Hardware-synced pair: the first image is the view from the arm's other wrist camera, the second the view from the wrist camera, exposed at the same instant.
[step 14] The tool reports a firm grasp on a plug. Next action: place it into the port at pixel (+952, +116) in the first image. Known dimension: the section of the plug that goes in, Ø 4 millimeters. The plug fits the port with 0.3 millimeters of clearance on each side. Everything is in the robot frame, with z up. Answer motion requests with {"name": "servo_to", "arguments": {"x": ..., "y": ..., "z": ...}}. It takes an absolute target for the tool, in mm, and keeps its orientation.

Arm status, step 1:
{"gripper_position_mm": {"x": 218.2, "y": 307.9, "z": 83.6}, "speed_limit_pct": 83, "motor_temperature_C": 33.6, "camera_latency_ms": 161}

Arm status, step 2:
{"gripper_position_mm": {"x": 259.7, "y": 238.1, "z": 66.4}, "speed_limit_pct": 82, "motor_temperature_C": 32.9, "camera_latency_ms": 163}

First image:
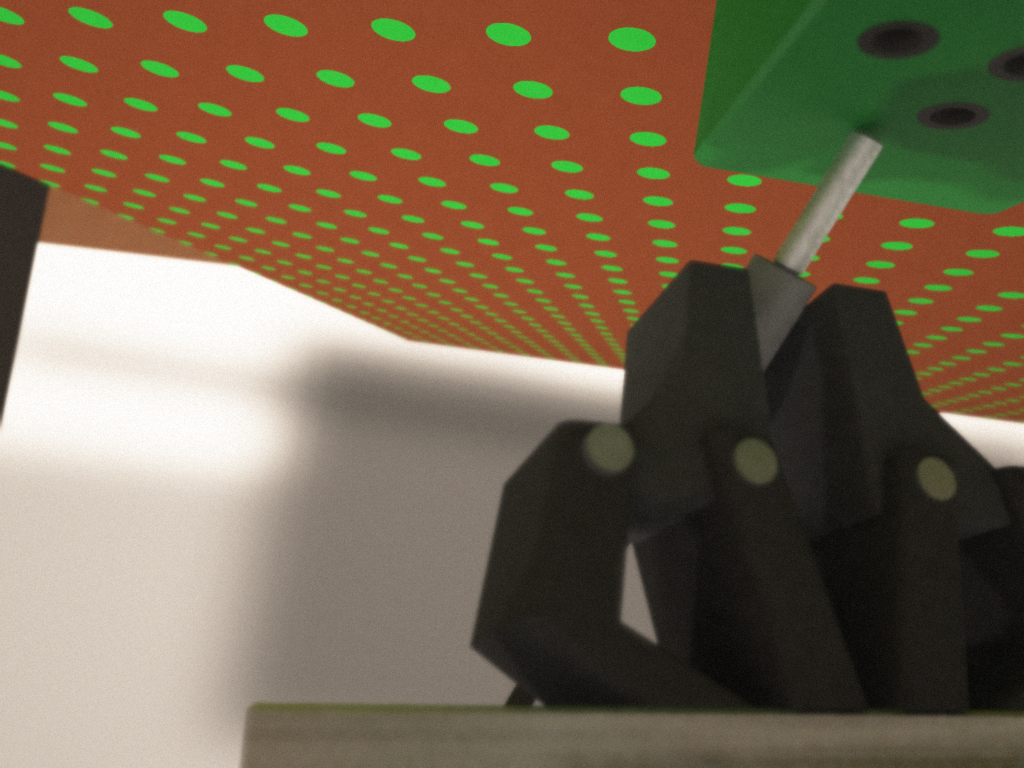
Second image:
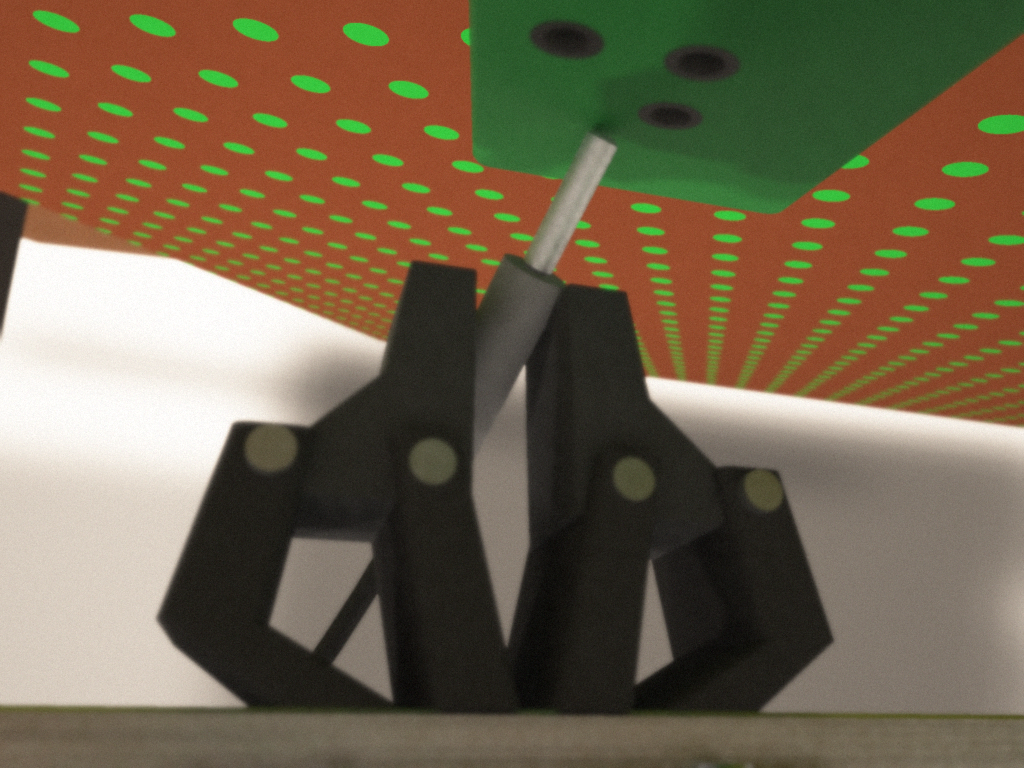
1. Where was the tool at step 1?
{"x": 218.2, "y": 307.9, "z": 83.6}
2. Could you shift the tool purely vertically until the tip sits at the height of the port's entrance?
{"name": "servo_to", "arguments": {"x": 259.7, "y": 238.1, "z": 65.6}}
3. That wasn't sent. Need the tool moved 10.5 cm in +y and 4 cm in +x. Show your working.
Now at {"x": 259.7, "y": 238.1, "z": 66.4}
Move by {"x": 40.0, "y": 105.0, "z": 0.0}
x: 259.7 + 40.0 = 299.7
y: 238.1 + 105.0 = 343.1
z: 66.4 + 0.0 = 66.4
=> {"name": "servo_to", "arguments": {"x": 299.7, "y": 343.1, "z": 66.4}}
